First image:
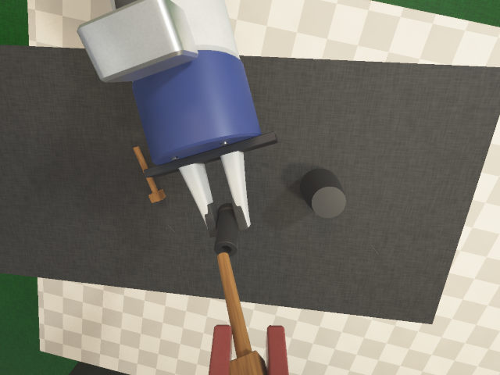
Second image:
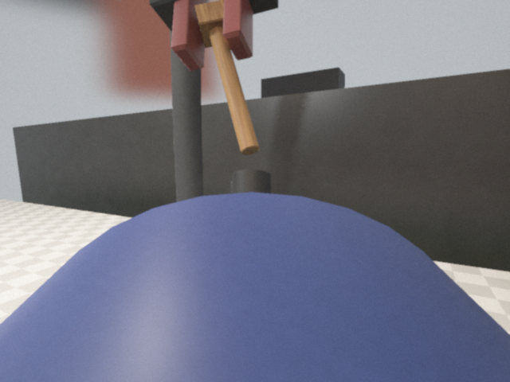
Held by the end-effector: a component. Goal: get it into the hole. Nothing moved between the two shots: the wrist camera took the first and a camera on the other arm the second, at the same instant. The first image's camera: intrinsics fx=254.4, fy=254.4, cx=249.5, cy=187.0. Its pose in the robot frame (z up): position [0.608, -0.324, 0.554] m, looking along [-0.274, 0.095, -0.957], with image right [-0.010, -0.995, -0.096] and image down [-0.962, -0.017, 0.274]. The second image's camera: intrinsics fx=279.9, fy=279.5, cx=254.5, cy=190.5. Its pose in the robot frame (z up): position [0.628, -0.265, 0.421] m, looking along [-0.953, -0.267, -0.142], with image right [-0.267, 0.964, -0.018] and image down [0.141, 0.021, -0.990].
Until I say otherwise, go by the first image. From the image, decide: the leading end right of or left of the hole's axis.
Left
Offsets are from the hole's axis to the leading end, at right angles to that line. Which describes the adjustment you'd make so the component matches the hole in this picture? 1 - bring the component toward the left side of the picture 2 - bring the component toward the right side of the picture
2
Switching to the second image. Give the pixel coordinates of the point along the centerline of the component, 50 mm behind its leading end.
(221, 46)
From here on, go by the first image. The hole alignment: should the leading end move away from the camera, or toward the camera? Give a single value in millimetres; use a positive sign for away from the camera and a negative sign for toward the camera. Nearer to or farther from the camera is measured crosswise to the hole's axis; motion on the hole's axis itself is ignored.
3.7
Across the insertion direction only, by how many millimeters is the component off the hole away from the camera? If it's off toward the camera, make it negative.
-3.7 mm
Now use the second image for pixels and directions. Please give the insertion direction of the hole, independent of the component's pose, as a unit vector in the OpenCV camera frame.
[0.00, 0.98, -0.22]
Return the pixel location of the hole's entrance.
(251, 174)
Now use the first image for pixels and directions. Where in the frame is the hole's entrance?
(225, 249)
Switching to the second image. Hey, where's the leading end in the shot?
(250, 151)
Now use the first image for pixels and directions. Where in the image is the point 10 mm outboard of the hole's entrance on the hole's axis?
(224, 263)
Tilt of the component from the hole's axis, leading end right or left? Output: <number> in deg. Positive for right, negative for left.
-15
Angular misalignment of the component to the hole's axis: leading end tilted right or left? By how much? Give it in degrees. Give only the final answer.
Left, 15°
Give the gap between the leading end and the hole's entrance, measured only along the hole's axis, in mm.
8.0 mm
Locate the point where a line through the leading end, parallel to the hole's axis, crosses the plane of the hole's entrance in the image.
(224, 245)
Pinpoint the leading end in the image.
(222, 256)
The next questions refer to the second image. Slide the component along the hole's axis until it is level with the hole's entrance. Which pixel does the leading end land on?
(250, 171)
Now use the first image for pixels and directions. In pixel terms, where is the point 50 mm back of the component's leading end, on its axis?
(242, 343)
